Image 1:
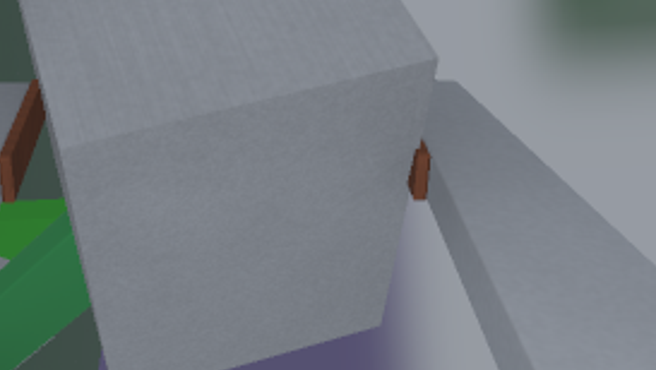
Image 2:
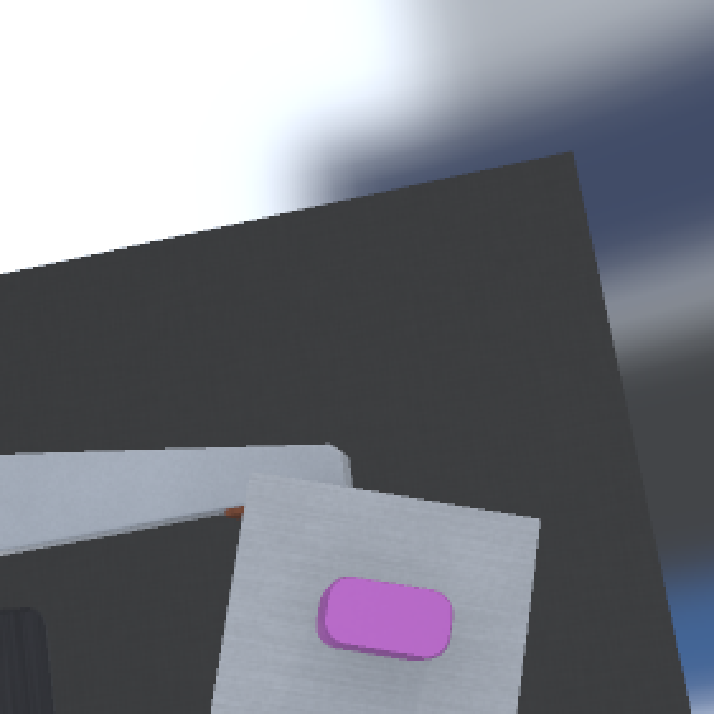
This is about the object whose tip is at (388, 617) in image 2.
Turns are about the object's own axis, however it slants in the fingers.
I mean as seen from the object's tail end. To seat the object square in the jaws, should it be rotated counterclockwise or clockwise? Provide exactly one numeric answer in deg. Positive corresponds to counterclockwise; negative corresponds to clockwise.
-16
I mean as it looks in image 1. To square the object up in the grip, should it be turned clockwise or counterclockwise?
Clockwise
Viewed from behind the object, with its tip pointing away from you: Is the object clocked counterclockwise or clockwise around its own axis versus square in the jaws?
Counterclockwise
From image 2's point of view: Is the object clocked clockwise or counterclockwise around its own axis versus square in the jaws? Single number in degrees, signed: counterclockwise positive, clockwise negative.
-16
